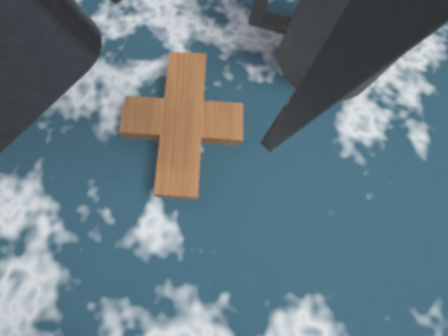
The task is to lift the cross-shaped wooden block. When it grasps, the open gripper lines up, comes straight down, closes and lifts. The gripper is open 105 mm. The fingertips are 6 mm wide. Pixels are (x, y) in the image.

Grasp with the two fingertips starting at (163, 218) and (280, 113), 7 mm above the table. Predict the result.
It slips out as the fingers close.
